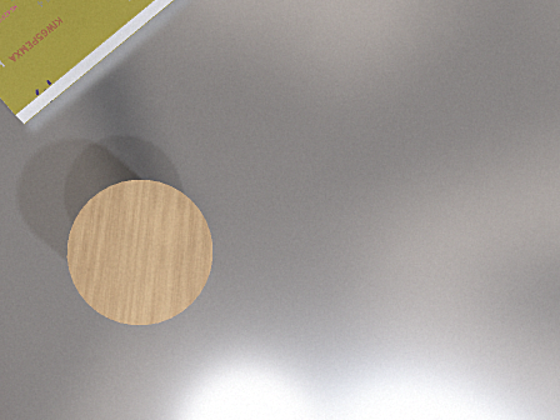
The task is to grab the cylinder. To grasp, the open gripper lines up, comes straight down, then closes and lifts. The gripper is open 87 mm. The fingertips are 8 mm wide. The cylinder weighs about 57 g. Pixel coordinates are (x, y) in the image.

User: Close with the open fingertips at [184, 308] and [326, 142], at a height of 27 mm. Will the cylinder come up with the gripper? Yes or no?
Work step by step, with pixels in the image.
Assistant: Way in: a finger hits the cylinder at [161, 321].
Answer: No
